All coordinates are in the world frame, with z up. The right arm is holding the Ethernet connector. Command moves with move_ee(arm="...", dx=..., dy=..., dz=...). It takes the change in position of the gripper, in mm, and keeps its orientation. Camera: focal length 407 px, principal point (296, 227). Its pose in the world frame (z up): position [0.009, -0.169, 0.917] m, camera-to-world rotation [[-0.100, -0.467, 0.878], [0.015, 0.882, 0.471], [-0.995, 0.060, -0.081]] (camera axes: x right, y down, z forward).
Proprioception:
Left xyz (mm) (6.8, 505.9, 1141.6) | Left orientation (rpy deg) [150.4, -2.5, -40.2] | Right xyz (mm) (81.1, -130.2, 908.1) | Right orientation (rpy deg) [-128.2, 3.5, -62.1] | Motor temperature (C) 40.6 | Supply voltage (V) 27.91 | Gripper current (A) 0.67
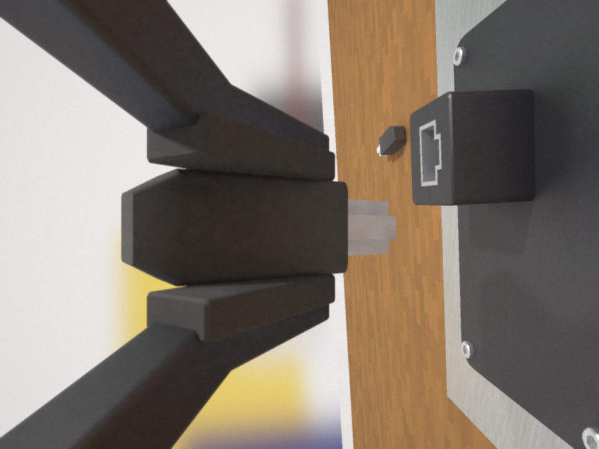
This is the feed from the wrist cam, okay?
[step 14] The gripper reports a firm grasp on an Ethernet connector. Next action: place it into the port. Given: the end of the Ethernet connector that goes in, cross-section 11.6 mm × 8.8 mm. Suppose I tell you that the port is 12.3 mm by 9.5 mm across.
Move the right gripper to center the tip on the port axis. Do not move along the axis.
move_ee(arm="right", dx=6.9, dy=-14.4, dz=0.0)

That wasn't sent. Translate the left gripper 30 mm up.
move_ee(arm="left", dx=0.0, dy=0.0, dz=30.0)
